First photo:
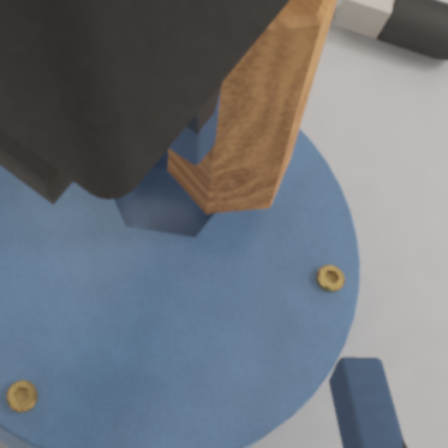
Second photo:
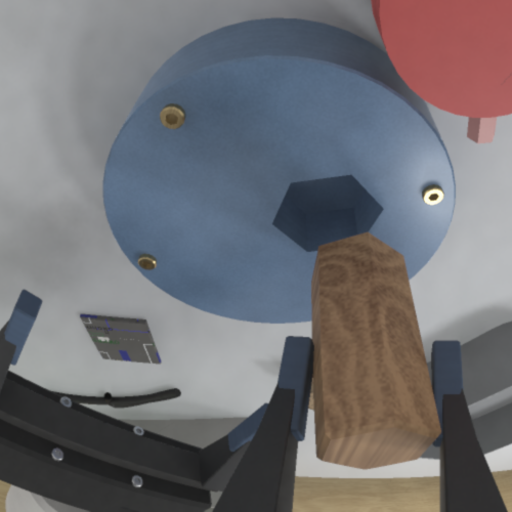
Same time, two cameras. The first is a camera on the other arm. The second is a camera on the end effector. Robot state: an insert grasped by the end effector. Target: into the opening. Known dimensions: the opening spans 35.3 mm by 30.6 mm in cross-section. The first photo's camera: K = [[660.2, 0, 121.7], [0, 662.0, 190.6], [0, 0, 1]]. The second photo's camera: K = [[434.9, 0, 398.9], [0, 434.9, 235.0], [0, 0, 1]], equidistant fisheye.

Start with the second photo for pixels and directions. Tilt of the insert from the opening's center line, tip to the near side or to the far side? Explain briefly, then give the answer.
Tip at (356,265)
50 mm back along its center line: (372,411)
If it were straight, that would be at (380,417)
The difference has a component of 6.6 px to the near side
At about 1.28 px/mm, that's 6.6 / 1.28 = 5.2 mm
Its rear end leans asin(5.2 / 50) = 6° that way, so its tip points to the far side
Answer: far side
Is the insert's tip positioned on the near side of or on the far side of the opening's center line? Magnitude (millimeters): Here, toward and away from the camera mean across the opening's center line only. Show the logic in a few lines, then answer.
The second photo: tip at (356,265), opening at (327,216)
The first photo: tip at (228,167), opening at (167,180)
Let g be the gap along the axis, d the offset away from the second photo's camera, and s the offset to the right in the second photo
s ≈ 7.1 mm
In the second photo it looks 16.2 mm out along the axis: 0.7 g + 0.71 d - 0.03 s = 16.2
In the first photo it looks 6.4 mm out along the axis: 0.53 g - 0.39 d + 0.76 s = 6.4
Solving: g = 11.0 mm, d = 12.3 mm
Answer: 12.3 mm to the far side
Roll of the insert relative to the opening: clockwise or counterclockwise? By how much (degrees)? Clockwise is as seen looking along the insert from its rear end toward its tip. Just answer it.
12° counterclockwise
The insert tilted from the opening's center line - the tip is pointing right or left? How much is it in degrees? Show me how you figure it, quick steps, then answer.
Tip at (356,265)
50 mm back along its center line: (372,411)
If it were straight, that would be at (380,417)
The difference has a component of 7.2 px left
At about 4.05 px/mm, that's 7.2 / 4.05 = 1.8 mm
Its rear end leans asin(1.8 / 50) = 2° that way, so its tip points right
Answer: 2° right
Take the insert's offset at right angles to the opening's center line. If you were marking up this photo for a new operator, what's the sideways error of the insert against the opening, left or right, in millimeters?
Right, 7.1 mm
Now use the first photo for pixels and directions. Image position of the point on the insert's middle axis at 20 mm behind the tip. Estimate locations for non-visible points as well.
(236,117)
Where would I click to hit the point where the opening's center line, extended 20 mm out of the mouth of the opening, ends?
(176,137)
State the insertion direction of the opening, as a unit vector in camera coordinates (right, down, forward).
[-0.06, 0.50, 0.86]
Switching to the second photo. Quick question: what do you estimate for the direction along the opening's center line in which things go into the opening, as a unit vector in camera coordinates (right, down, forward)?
[-0.18, -0.73, 0.66]
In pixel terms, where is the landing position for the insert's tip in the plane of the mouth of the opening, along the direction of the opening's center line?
(352,240)
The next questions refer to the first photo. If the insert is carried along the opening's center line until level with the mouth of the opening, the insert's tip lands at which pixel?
(220,189)
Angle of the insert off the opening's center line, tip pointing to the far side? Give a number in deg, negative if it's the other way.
0
